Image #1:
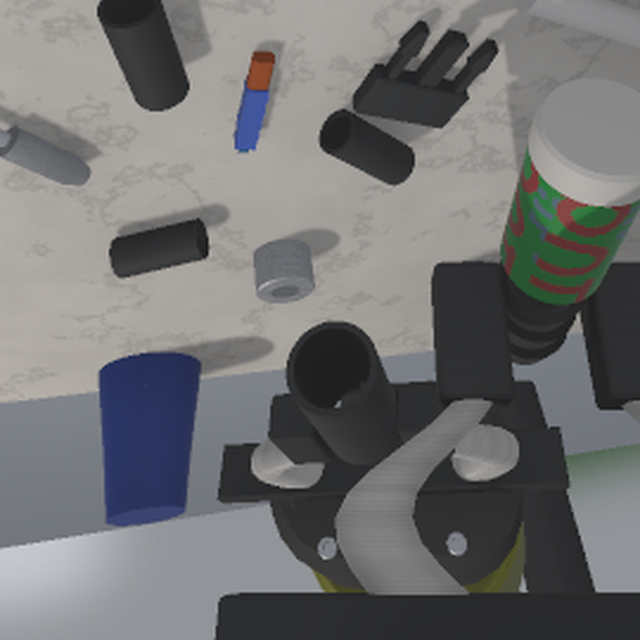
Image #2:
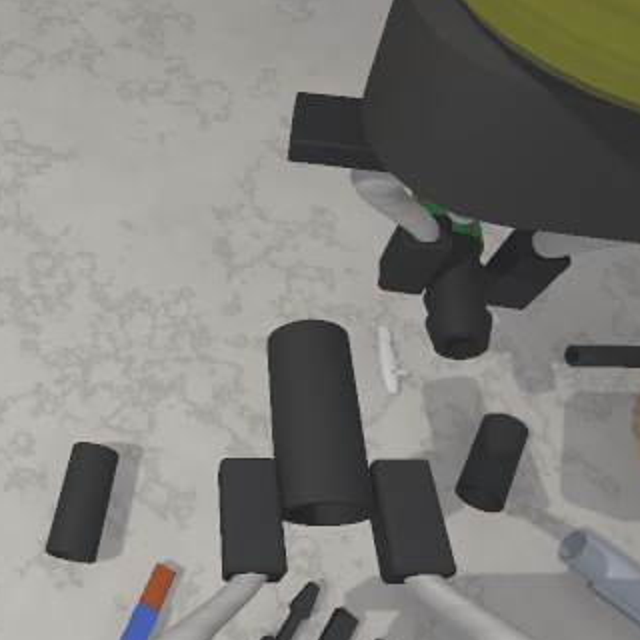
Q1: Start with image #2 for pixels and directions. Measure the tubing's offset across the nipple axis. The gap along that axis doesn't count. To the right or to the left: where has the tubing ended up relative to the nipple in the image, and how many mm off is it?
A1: To the left, 33.4 mm
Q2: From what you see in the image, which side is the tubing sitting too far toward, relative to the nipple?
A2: The left
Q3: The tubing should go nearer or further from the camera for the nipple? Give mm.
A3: Further, 13.7 mm.
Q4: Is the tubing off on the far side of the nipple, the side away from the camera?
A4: No
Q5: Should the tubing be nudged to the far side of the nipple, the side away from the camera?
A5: Yes
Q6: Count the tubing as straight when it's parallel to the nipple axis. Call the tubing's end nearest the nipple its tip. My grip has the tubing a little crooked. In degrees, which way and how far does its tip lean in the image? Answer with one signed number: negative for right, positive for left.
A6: 8°
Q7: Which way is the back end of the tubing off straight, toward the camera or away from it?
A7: Away from the camera, by 4°.
